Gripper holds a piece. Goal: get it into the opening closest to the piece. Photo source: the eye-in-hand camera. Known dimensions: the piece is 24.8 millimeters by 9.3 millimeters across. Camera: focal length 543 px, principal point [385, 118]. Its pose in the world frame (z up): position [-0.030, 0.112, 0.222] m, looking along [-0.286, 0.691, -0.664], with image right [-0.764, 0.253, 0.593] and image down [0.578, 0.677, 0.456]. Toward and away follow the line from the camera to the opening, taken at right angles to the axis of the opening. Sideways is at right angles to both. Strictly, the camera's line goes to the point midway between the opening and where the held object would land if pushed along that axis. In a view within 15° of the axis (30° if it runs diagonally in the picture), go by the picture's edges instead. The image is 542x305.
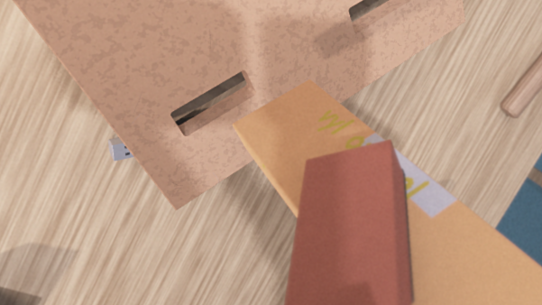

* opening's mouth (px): [215, 103]
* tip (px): [278, 114]
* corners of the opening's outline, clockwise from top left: [169, 113], [244, 69], [256, 93], [185, 137]
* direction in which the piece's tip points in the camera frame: [-0.51, -0.38, 0.77]
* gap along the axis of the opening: 25.9 mm
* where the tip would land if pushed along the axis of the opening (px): [240, 76]
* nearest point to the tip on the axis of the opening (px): [251, 143]
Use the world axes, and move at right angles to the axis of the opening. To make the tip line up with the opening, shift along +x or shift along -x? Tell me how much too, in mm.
10.8 mm +x
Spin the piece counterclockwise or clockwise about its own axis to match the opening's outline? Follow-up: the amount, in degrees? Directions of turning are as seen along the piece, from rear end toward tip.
0 deg
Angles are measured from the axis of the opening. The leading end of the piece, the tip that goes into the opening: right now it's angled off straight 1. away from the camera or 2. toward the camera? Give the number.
1
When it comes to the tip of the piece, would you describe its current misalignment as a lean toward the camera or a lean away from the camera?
Away
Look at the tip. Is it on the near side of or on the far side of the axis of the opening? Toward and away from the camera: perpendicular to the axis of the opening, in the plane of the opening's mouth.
near side
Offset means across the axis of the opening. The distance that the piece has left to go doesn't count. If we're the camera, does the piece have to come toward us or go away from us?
away from us
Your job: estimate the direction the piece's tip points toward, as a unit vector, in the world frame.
[-0.05, 0.14, -0.99]
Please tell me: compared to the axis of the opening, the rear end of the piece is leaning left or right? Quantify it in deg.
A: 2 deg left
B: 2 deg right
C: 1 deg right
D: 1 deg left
A
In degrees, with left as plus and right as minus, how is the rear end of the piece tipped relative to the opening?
+2°
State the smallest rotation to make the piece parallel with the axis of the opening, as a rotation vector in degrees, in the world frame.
[-8, -3, 0]
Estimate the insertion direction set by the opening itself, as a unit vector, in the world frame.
[0.00, 0.00, -1.00]
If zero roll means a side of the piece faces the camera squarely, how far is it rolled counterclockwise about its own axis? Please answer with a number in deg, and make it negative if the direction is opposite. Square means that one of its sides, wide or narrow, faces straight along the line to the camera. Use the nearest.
-14
